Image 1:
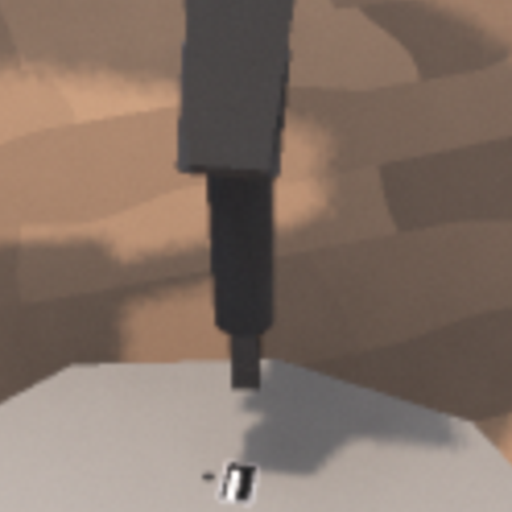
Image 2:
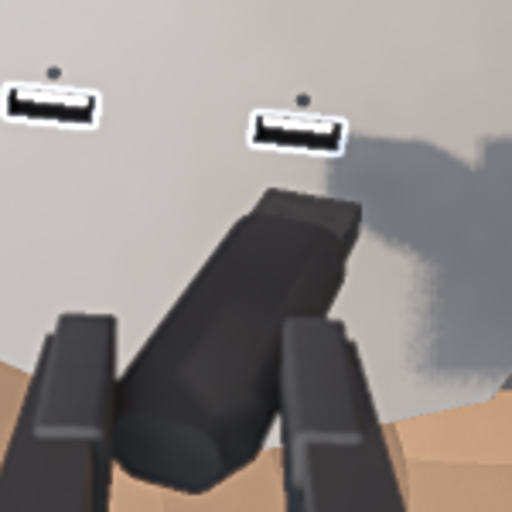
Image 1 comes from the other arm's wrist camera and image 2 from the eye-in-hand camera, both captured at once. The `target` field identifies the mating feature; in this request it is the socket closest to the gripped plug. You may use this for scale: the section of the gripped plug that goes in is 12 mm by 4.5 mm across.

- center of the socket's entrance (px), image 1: [238, 482]
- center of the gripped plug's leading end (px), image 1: [247, 365]
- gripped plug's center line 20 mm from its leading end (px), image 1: [243, 267]
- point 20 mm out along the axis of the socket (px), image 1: [251, 376]
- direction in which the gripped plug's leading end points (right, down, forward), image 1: [0.03, 0.69, 0.72]
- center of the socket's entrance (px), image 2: [297, 132]
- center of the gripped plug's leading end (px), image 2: [313, 211]
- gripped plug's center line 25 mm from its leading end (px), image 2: [254, 307]
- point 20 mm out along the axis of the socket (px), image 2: [307, 210]
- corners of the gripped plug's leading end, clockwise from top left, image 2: [267, 185], [362, 202], [360, 237], [266, 219]
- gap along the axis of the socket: 2.15 cm
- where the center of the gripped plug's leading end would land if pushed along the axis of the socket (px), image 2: [302, 127]
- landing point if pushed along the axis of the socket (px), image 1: [233, 479]
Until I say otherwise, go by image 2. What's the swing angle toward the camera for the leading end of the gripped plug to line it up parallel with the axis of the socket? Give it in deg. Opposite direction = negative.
10
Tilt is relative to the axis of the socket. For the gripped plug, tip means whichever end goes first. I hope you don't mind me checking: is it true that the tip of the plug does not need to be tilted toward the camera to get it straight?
No
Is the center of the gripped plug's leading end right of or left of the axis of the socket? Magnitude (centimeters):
0.08 cm right
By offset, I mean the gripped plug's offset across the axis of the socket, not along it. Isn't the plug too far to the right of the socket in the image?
Yes
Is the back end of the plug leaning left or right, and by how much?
Left, 17°
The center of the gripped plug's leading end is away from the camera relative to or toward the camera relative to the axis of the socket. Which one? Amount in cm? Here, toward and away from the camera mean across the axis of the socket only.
0.08 cm toward
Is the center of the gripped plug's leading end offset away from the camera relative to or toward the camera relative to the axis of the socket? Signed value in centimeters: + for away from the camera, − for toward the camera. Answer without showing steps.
-0.08
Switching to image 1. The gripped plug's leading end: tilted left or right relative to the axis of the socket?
right
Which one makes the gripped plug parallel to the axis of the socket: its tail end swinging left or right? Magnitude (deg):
6 degrees right
